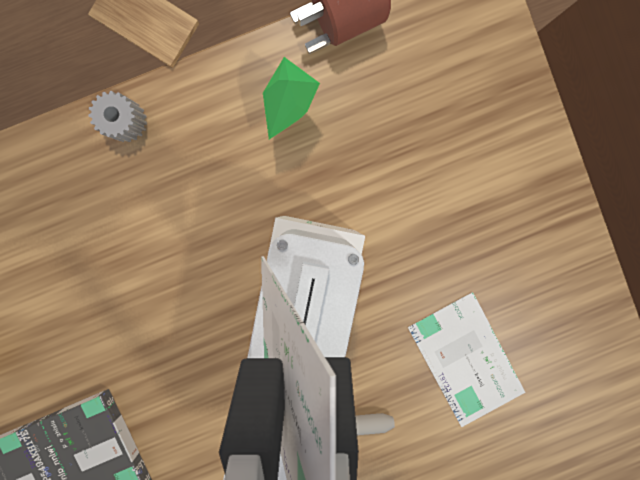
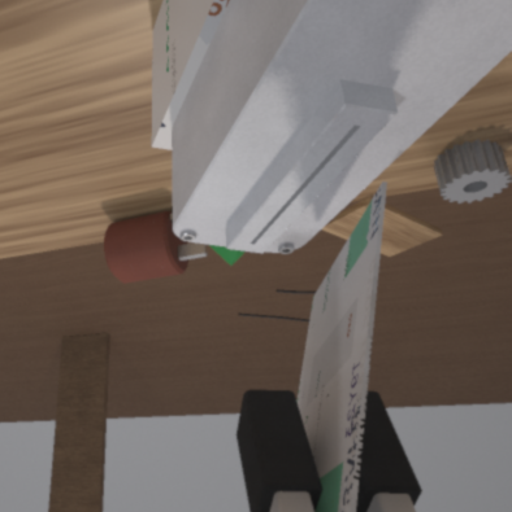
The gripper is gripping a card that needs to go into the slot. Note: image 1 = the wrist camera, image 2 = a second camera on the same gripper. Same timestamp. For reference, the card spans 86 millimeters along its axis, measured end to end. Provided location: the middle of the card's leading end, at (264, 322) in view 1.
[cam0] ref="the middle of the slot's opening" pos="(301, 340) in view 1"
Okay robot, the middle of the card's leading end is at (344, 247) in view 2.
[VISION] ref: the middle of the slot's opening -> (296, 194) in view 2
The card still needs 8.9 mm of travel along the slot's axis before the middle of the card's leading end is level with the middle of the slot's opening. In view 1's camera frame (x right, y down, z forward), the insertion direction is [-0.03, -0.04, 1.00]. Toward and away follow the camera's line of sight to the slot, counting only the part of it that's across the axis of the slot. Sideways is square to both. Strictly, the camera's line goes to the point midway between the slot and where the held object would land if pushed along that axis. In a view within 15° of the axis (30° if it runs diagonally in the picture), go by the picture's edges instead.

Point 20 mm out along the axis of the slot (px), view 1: (298, 360)
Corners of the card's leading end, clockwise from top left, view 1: (261, 259), (263, 259), (266, 381), (264, 382)
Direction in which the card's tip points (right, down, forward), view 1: [-0.29, -0.13, 0.95]
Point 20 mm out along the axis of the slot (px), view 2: (305, 266)
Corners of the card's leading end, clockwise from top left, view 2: (380, 184), (384, 185), (317, 295), (314, 294)
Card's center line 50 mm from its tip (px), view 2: (320, 433)
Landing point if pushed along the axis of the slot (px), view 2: (339, 218)
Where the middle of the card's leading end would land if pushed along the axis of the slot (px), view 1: (267, 315)

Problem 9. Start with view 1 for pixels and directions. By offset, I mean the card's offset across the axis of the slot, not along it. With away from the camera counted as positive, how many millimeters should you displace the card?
7.0 mm

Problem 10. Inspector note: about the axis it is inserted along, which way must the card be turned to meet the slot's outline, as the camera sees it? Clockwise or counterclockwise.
clockwise

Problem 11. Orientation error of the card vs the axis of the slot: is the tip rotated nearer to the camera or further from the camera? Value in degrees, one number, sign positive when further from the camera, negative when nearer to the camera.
-0.8

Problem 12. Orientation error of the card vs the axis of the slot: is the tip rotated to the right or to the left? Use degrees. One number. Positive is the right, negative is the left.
-16.3

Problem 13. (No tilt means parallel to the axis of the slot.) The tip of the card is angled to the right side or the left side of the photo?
It is angled to the left side.

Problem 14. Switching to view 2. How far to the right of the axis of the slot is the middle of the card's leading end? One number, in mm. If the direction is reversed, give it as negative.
9.5

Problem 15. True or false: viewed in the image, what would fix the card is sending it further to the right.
False

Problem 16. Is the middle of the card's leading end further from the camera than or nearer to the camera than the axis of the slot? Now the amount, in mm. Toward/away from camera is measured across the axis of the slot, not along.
Further, 15.2 mm

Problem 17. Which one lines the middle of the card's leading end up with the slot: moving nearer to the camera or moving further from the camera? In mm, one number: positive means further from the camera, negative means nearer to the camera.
-15.2
